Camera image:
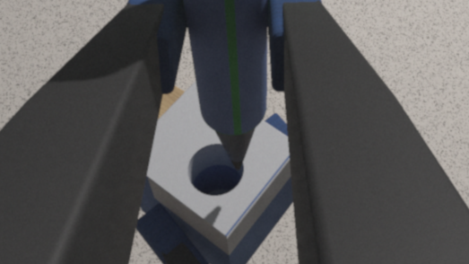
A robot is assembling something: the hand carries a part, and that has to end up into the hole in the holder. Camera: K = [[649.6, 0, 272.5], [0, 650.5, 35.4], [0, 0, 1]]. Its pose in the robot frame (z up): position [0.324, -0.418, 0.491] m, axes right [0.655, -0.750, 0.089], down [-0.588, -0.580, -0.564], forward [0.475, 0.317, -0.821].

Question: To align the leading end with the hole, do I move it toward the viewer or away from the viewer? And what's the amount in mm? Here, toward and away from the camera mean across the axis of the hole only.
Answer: Away, 5.8 mm
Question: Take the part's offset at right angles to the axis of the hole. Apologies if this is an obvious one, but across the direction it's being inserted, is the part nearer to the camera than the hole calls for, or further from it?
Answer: nearer
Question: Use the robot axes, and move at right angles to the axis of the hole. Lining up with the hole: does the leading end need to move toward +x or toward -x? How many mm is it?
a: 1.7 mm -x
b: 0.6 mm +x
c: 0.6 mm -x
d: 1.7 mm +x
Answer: a
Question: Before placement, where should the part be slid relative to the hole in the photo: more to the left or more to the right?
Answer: It should be slid more to the left.
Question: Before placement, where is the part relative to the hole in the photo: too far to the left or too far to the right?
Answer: It's too far to the right.
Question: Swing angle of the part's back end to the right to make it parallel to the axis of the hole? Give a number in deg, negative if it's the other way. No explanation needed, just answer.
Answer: 0
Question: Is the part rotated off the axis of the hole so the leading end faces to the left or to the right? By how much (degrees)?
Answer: 0°
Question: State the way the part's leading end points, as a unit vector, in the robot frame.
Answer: [0.02, -0.08, -1.00]
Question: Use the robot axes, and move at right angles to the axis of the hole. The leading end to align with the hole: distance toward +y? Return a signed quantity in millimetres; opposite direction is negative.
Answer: 9.2
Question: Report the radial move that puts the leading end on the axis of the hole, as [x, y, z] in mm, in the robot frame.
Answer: [-1.7, 9.2, -0.8]
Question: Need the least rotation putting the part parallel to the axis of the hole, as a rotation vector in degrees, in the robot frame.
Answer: [0, 0, 0]
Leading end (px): [237, 167]
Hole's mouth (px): [215, 169]
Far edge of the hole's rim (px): [213, 143]
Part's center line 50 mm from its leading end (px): [232, 85]
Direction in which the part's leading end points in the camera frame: [-0.01, 0.59, 0.80]
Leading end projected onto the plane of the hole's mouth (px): [238, 182]
